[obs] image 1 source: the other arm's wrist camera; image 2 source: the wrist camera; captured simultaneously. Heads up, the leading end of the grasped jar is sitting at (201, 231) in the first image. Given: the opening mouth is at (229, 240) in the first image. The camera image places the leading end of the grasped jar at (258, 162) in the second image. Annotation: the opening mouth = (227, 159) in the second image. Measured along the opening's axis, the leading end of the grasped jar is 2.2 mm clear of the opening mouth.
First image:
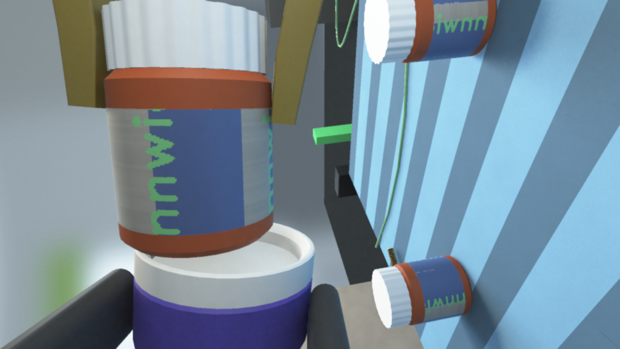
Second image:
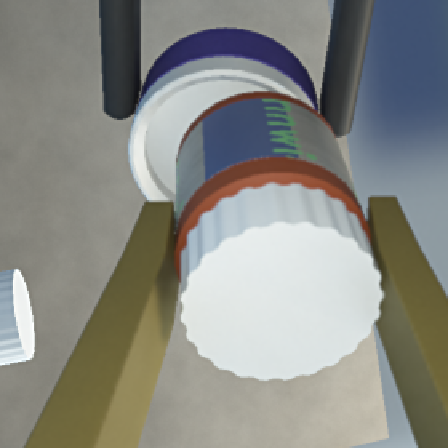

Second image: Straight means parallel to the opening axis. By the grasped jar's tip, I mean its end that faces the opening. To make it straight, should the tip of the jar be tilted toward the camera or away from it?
The tip should be tilted 3° toward the camera.
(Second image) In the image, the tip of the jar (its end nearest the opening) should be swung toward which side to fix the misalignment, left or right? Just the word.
right
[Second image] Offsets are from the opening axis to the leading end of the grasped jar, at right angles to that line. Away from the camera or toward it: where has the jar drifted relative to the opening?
Toward it
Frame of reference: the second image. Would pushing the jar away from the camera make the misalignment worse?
No
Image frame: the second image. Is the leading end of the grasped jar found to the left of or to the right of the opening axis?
Right
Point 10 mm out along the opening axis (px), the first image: (231, 202)
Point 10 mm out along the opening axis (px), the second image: (225, 184)
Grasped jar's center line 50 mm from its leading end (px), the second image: (283, 305)
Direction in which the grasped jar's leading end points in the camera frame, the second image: [-0.15, -0.54, 0.83]
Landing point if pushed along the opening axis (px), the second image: (258, 157)
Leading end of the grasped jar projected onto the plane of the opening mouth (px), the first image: (200, 239)
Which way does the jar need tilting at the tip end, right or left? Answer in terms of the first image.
Left
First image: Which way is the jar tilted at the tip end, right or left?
Right
